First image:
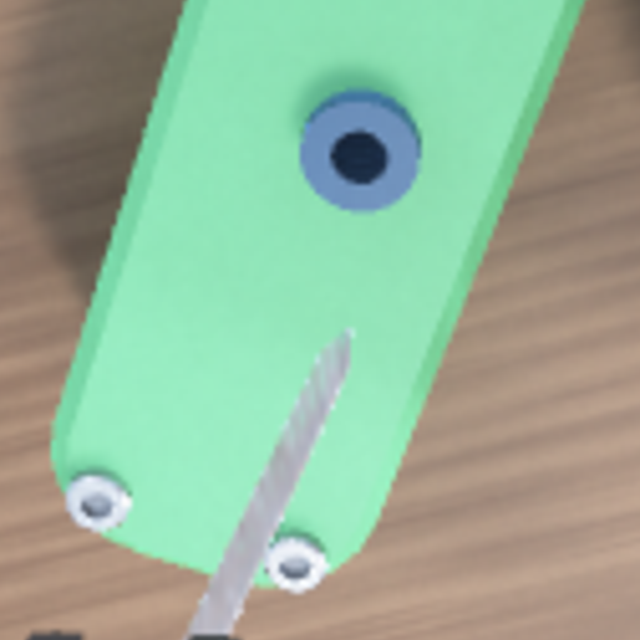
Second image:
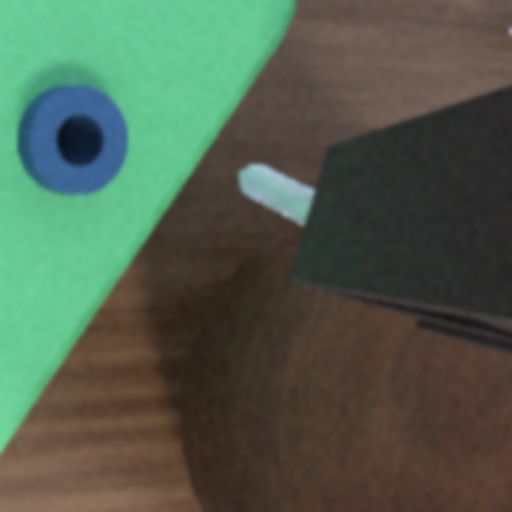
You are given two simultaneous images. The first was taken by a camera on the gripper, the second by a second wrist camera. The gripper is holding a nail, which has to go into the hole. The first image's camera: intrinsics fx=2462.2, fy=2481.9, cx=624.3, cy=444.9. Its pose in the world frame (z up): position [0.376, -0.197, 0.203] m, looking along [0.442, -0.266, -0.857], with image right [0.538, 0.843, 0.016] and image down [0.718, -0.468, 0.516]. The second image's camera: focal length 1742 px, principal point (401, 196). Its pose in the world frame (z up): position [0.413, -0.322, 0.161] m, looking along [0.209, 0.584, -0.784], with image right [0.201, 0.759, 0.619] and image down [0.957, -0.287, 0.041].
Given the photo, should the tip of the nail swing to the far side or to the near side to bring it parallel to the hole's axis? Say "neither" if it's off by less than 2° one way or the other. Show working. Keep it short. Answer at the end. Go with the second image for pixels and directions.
Tip at (241, 173)
10 mm back along its center line: (283, 195)
If it were straight, that would be at (320, 177)
The difference has a component of 31.7 px to the near side
At about 11.86 px/mm, that's 31.7 / 11.86 = 2.7 mm
Its back end leans asin(2.7 / 10) = 16° that way, so its tip points to the far side
=> Near side

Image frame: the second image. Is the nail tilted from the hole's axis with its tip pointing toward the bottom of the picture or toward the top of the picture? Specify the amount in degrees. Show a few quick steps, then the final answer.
Tip at (241, 173)
10 mm back along its center line: (283, 195)
If it were straight, that would be at (320, 177)
The difference has a component of 18.6 px toward the bottom of the picture
At about 14.47 px/mm, that's 18.6 / 14.47 = 1.3 mm
Its back end leans asin(1.3 / 10) = 7° that way, so its tip points toward the top of the picture
=> 7° up

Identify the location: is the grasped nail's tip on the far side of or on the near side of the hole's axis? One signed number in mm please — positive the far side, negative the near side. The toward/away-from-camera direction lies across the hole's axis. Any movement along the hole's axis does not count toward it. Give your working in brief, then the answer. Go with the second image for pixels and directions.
The second image: tip at (241, 173), hole at (80, 140)
The first image: tip at (349, 328), hole at (359, 157)
Let g be the gap along the axis, d the offset away from the second image's camera, and s the offset downward in the second image
s ≈ 2.0 mm
In the second image it looks 11.8 mm out along the axis: 0.47 g + 0.88 d - 0.01 s = 11.8
In the first image it looks 11.7 mm out along the axis: 0.42 g - 0.41 d + 0.81 s = 11.7
Solving: g = 24.4 mm, d = 0.4 mm
=> +0.4
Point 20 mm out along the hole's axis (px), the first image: (338, 276)
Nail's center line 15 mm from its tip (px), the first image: (282, 473)
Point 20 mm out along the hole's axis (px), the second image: (205, 144)
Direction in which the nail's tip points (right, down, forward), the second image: [-0.38, -0.16, 0.91]
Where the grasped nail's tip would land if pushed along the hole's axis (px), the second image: (84, 164)
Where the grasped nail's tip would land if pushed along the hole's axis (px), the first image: (374, 179)

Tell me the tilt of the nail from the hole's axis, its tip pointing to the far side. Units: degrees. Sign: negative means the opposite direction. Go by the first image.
-14

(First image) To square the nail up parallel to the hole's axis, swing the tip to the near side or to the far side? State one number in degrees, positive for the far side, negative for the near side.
+14
